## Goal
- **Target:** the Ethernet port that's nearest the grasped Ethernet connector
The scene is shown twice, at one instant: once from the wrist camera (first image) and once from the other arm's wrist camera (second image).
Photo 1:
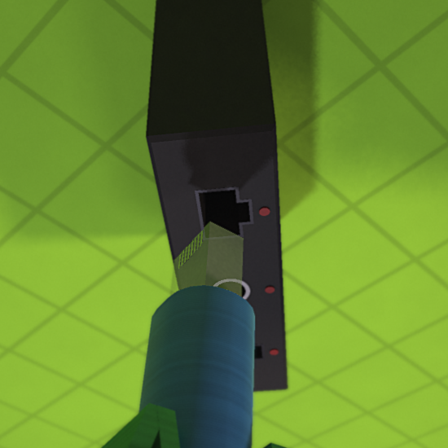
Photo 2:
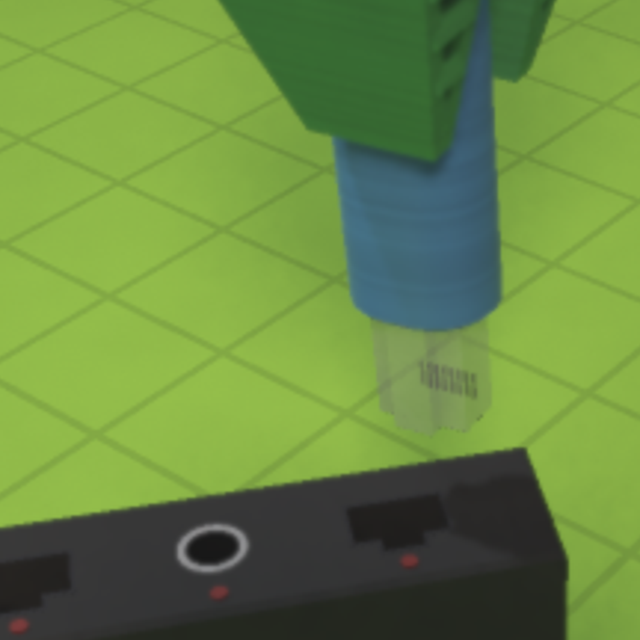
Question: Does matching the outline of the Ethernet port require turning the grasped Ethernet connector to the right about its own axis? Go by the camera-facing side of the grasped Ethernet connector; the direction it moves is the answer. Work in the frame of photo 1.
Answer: No

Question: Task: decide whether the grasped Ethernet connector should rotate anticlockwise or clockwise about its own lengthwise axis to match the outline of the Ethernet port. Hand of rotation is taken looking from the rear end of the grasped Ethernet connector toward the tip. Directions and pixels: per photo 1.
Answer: Anticlockwise

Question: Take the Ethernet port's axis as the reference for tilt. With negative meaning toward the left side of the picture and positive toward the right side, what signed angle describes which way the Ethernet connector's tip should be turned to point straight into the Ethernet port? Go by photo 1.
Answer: -4°
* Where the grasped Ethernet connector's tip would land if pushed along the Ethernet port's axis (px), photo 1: x=207, y=191
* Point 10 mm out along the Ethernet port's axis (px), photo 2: x=391, y=455

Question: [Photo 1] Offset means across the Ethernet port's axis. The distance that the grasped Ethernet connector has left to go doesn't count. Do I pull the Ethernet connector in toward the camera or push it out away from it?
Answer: Push it out away from the camera, 5.9 mm.

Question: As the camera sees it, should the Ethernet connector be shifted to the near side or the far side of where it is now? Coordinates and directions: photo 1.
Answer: the far side

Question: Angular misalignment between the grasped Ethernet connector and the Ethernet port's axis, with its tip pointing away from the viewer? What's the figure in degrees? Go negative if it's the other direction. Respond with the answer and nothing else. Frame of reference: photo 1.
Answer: -1
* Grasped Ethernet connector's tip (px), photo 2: x=436, y=409
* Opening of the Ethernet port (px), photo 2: x=397, y=518
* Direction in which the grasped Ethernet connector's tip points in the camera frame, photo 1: [0.07, -0.76, 0.64]
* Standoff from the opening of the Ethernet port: 14.5 mm
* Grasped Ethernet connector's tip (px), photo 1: x=208, y=248
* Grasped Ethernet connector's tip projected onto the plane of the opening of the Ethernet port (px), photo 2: x=442, y=501
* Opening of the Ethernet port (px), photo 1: x=219, y=214
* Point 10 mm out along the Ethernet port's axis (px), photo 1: x=221, y=252
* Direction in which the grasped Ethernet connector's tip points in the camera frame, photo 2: [0.00, 0.75, 0.66]
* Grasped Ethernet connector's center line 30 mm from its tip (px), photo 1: x=195, y=400
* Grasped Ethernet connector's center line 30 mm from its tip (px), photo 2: x=417, y=174

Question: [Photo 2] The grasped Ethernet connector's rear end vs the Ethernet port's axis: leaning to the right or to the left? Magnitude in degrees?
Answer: Left, 1°

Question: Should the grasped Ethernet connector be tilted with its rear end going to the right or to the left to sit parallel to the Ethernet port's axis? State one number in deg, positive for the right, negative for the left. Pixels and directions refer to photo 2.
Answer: +1

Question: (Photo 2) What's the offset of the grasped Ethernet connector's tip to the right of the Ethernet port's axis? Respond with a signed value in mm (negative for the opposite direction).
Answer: +5.8

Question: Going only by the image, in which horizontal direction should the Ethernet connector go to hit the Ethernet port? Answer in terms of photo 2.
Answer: Leftward
